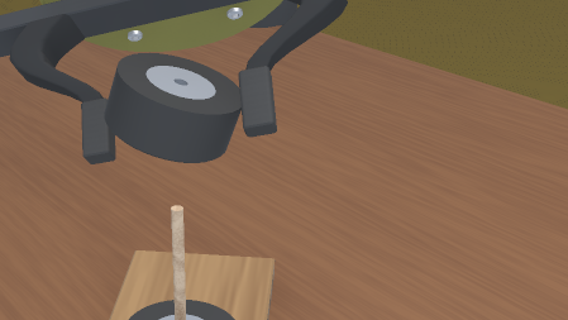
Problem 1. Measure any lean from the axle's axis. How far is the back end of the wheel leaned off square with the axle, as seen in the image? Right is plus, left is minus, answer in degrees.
18°
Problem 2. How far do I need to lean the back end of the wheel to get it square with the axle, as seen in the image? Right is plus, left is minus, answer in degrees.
-18°
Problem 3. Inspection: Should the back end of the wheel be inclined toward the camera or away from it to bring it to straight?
The back end should be inclined 3° away from the camera.
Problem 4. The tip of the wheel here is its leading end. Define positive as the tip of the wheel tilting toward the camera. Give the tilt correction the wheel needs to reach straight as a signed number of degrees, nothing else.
3
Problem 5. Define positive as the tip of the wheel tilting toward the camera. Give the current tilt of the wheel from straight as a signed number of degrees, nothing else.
-3
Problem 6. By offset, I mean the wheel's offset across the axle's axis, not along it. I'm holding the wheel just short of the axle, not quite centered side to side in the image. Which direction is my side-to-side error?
Leftward.
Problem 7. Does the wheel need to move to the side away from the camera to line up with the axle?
No
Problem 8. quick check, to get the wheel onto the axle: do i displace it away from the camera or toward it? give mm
toward the camera, 13.0 mm
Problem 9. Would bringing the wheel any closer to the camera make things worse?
No
